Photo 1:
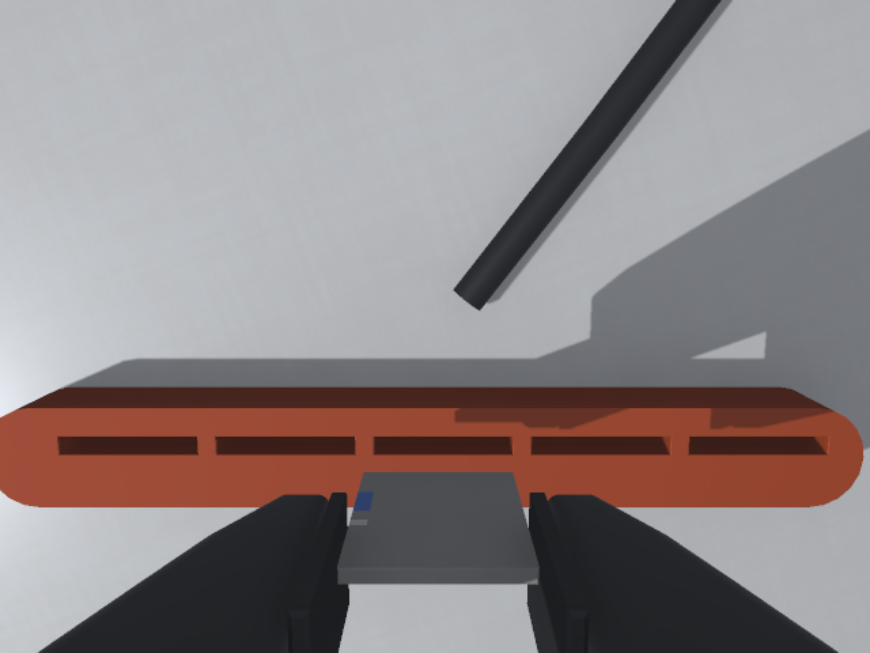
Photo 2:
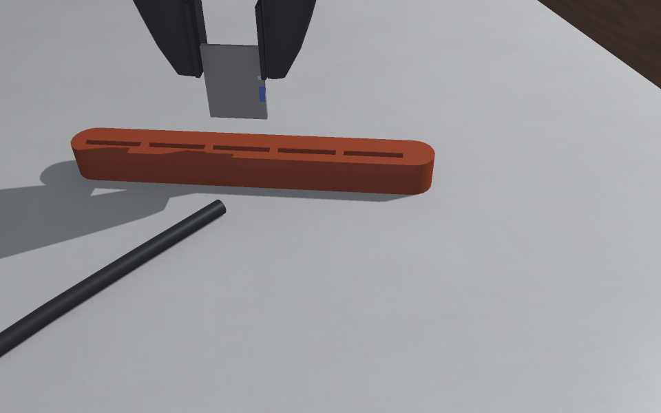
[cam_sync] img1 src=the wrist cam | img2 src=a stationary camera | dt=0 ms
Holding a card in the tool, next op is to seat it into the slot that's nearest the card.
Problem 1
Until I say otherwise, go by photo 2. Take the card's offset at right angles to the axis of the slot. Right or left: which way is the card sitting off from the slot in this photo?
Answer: right

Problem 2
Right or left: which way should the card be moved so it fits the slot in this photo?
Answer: left
